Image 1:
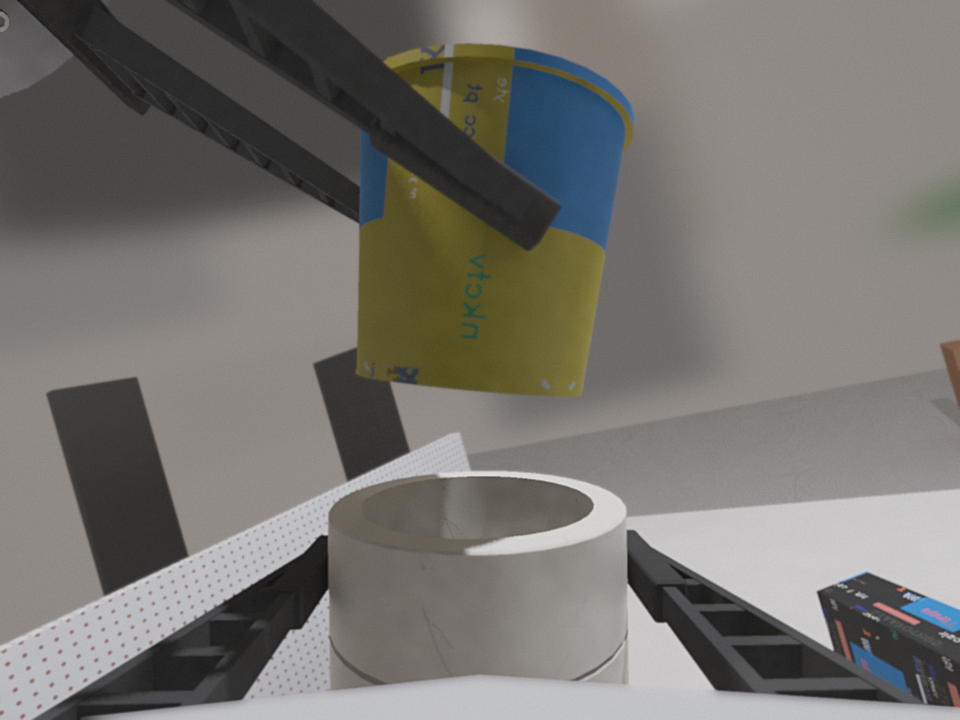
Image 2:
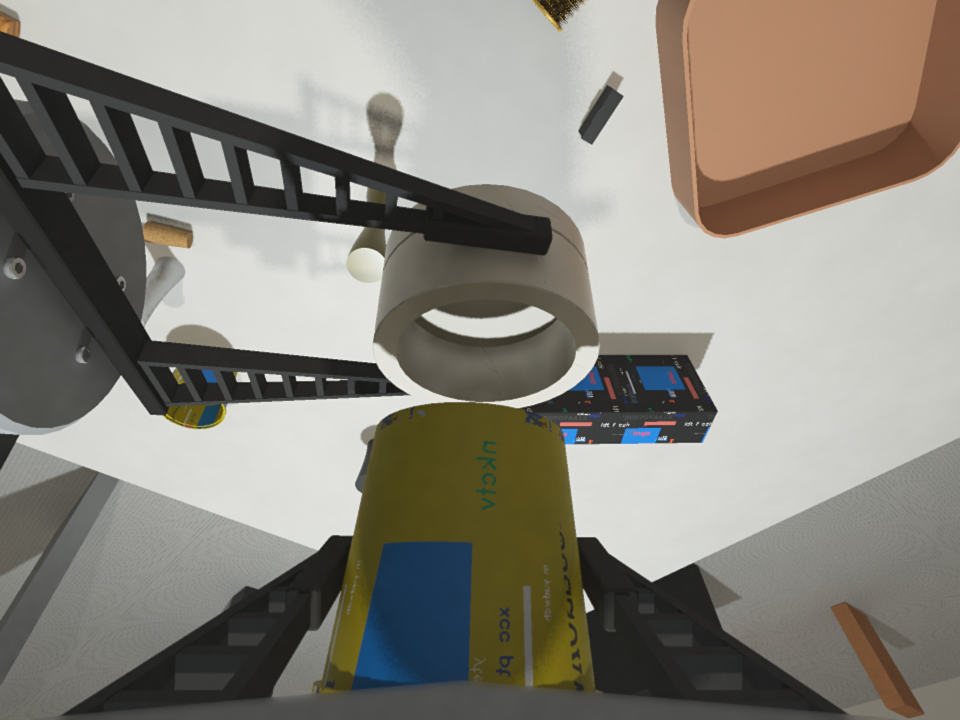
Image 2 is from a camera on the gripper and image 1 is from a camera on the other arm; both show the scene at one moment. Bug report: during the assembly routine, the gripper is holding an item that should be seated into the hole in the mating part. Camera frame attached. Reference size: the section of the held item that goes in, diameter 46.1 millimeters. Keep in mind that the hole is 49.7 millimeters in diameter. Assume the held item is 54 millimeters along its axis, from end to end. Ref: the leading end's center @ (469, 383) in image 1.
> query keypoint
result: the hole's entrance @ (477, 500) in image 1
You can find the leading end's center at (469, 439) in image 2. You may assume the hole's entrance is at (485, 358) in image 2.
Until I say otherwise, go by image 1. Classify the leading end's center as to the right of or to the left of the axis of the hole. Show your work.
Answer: Leading end at (469, 383), hole at (477, 500)
Gap along the axis ≈ 25.6 mm
Pushed straight in, it lands at (471, 506)
Its miss has a component of 6.0 px to the left
Scale that way ≈ 4.71 px/mm
Offset = 6.0 / 4.71 = 1.3 mm
Final answer: Left

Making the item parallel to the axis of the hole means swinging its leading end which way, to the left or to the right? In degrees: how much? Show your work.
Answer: Leading end at (469, 383)
50 mm back along its center line: (491, 143)
If it were straight, that would be at (466, 144)
The difference has a component of 25.7 px to the right
At about 4.79 px/mm, that's 25.7 / 4.79 = 5.4 mm
Its tail end leans asin(5.4 / 50) = 6° that way, so its leading end points to the left
Final answer: 6° right

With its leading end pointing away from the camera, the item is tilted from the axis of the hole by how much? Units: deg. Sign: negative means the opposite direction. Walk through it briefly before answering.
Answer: If it were straight, the item would be seen about 88° from end-on
It's seen about 87° from end-on
Its tail end leans 88 - 87 = 1° nearer to the camera, so its leading end points further from the camera
Final answer: +1

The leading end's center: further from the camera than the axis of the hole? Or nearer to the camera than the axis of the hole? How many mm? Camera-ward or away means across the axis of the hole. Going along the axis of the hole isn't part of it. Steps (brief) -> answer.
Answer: Image 1: leading end at (469, 383), hole at (477, 500)
Image 2: leading end at (469, 439), hole at (485, 358)
Let g be the gap along the axis, d the offset away from image 1's camera, and s the offset to the right in image 1
s ≈ -1.3 mm
In image 1 it looks 23.7 mm out along the axis: 0.97 g + 0.25 d = 23.7
In image 2 it looks -4.1 mm across the axis (right is positive): 0.98 d - 0.18 s = -4.1
Solving: g = 25.6 mm, d = -4.4 mm
Final answer: 4.4 mm nearer
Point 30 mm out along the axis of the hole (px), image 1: (475, 362)
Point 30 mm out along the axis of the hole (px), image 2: (486, 459)
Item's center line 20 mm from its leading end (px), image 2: (466, 522)
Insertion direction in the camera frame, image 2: [0.00, -0.83, 0.56]
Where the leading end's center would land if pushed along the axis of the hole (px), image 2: (470, 353)

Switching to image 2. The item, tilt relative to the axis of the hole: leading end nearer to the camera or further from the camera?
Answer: Nearer

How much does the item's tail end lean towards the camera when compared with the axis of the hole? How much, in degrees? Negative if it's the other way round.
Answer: -6

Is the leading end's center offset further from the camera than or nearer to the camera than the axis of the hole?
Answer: Nearer

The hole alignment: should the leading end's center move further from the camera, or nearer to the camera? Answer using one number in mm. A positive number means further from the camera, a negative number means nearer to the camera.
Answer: +2.0
